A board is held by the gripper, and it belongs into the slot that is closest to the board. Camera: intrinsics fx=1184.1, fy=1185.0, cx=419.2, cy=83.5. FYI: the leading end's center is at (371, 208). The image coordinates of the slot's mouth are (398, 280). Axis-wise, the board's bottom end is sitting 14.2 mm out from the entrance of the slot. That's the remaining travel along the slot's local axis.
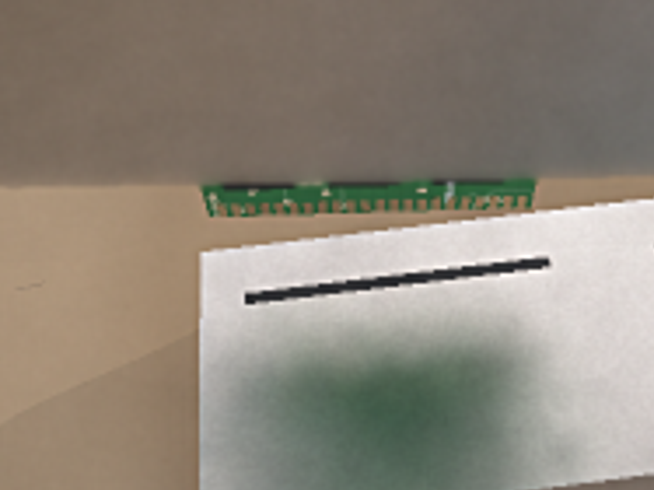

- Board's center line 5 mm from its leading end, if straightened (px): (369, 185)
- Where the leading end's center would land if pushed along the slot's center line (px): (376, 267)
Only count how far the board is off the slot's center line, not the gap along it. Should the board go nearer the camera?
Yes
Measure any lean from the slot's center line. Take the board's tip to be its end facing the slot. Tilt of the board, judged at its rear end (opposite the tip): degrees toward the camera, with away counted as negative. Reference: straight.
13°
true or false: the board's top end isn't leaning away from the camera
true
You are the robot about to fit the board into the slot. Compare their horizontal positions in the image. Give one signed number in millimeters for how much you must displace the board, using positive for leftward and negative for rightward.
-3.1 mm
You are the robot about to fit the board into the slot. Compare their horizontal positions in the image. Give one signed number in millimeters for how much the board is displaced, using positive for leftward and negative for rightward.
+3.1 mm
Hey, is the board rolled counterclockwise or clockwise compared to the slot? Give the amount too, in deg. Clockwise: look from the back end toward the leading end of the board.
Clockwise, 5°
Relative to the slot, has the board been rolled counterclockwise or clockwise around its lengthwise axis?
Clockwise
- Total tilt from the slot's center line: 13°
